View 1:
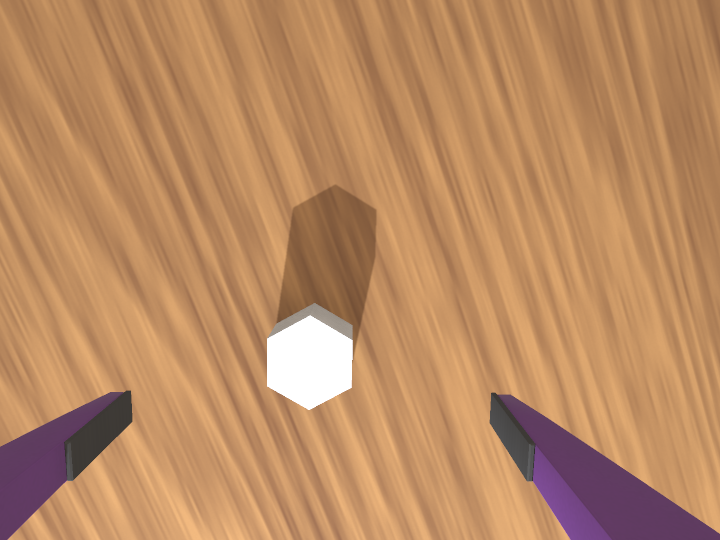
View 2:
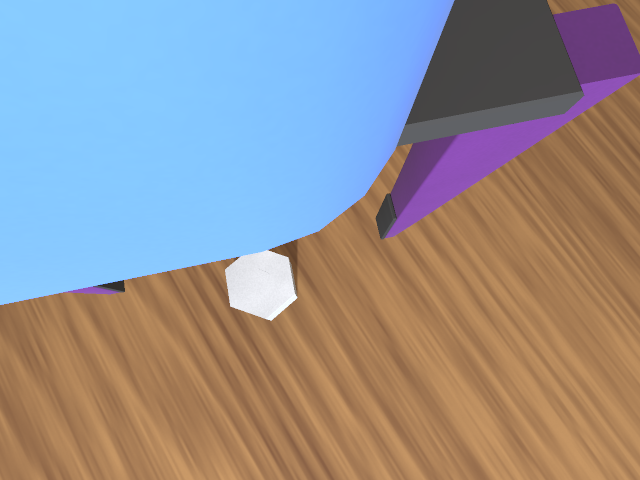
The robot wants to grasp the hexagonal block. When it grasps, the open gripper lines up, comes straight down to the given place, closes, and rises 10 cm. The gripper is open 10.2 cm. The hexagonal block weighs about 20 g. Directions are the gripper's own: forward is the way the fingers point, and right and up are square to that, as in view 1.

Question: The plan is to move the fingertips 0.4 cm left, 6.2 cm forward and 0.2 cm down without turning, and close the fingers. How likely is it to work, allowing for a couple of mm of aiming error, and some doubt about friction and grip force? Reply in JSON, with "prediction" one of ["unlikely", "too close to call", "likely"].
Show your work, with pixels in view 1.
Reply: Open fingertips: [191, 346] and [435, 348]
Their height above the table: 0.9 cm
Way in: clear.
The fingers overlap it by 1.5 cm from their tips.
Width at the pads: 3.2 cm
Once gripped, the pads press on it head-on.
Weight: about 20 g
Center of mass: [312, 353], 0.2 cm horizontally from the middle of where it's gripped
The pads can hold that.
Answer: {"prediction": "likely"}
